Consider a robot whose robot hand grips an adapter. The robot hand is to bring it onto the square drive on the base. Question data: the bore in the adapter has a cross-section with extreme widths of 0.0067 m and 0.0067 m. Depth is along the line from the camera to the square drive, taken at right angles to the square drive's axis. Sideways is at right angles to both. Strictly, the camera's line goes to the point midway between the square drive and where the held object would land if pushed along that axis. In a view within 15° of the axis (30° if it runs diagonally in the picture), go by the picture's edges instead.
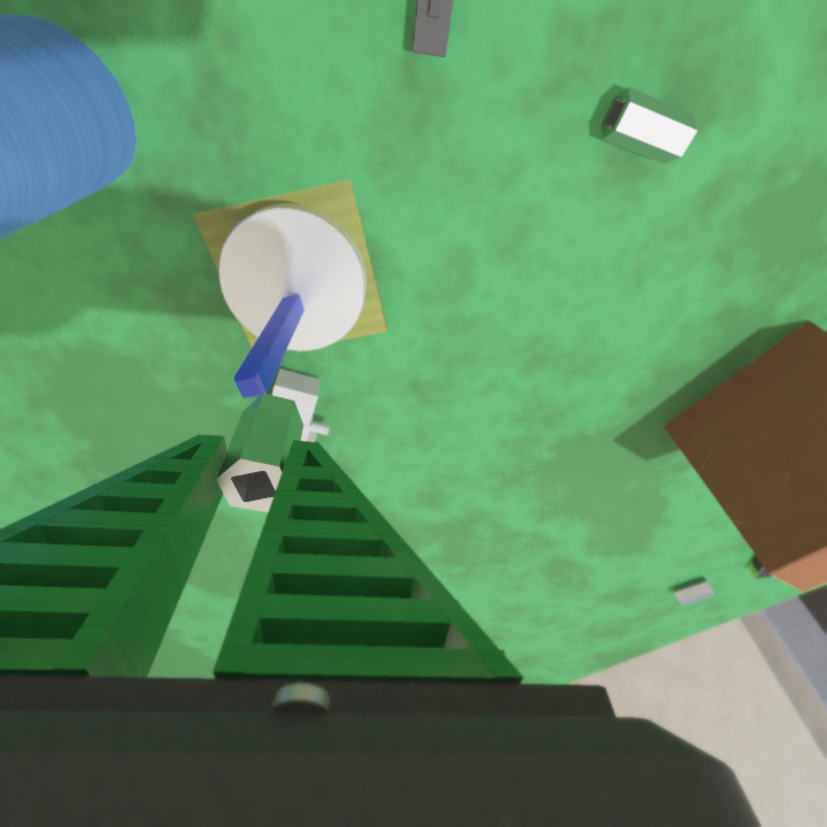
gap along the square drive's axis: 9.9 mm
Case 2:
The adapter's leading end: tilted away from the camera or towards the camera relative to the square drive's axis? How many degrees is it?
away, 3°
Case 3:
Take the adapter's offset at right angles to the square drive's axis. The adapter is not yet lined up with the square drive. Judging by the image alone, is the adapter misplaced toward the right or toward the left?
Toward the right
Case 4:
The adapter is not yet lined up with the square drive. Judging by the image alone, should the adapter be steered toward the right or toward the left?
Toward the left
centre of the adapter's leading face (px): (274,417)
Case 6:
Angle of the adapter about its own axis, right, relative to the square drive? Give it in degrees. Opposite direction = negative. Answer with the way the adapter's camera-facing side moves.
1
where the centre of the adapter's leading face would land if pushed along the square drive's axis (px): (283,394)
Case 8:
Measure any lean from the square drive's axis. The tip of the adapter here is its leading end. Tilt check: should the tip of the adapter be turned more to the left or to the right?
right
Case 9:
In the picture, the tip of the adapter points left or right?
left
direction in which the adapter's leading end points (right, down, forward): [-0.10, -0.55, 0.83]
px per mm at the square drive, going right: 4.3
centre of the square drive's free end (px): (249,387)
